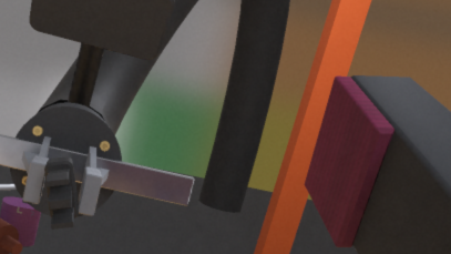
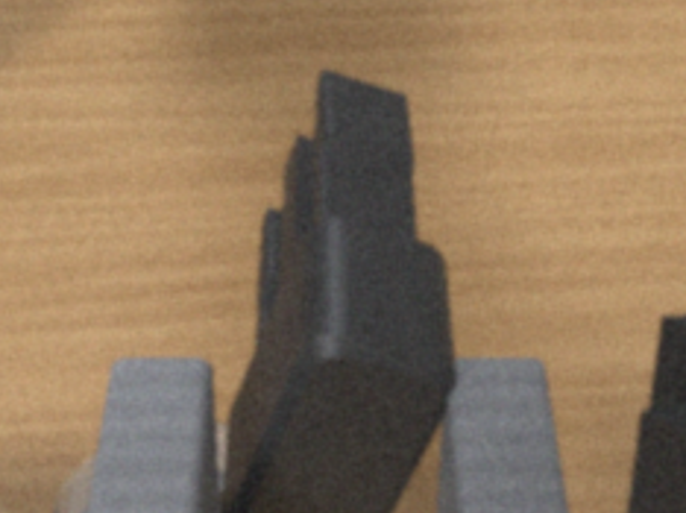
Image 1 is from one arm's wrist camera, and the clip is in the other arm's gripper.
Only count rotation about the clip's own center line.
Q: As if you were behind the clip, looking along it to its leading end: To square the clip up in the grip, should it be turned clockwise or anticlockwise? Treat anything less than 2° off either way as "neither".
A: anticlockwise

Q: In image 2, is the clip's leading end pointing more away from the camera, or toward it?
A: away

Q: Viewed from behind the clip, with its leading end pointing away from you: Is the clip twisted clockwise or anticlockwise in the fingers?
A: clockwise

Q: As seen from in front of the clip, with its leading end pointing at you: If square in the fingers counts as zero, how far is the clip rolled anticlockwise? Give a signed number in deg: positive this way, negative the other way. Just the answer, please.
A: 19.3

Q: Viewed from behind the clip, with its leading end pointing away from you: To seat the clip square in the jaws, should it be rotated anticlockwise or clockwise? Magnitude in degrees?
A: 19.3° anticlockwise
